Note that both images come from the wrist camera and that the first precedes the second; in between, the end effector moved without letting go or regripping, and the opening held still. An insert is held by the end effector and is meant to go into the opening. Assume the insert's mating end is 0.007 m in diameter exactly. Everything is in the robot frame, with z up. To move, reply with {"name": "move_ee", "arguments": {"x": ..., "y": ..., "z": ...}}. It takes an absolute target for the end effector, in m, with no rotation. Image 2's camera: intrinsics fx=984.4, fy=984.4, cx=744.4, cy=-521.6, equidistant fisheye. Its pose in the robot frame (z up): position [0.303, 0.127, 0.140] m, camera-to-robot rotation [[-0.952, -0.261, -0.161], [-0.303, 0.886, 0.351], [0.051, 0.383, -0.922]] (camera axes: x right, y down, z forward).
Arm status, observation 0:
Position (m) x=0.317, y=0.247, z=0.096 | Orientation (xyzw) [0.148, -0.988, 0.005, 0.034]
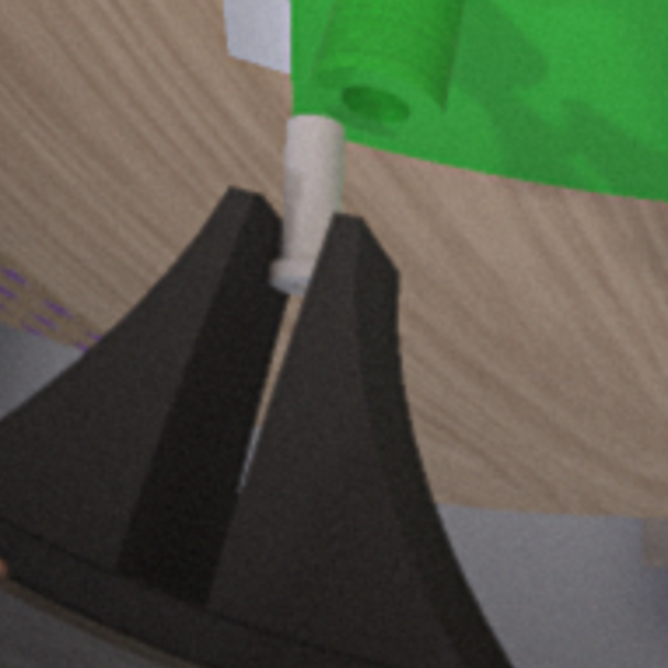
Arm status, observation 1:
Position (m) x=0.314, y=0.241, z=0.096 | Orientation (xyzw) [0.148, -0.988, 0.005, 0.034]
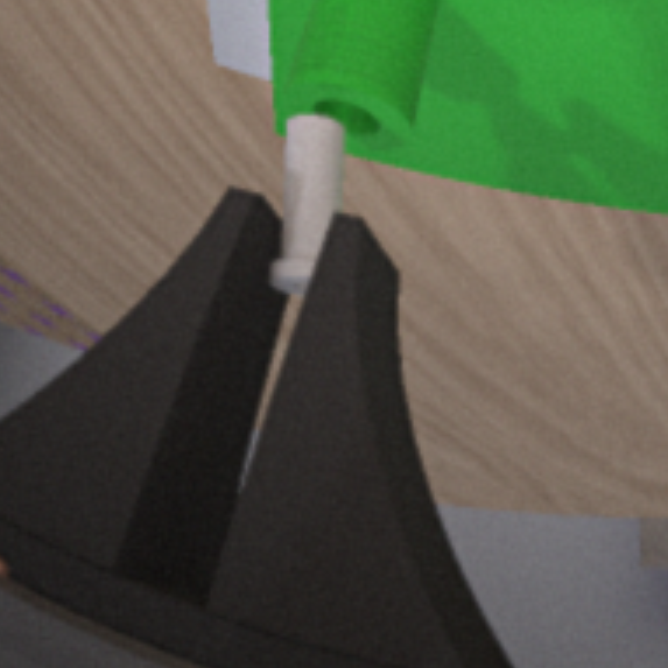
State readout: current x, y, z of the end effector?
x=0.314, y=0.241, z=0.096

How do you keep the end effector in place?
{"name": "move_ee", "arguments": {"x": 0.314, "y": 0.241, "z": 0.096}}

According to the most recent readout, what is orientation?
[0.148, -0.988, 0.005, 0.034]
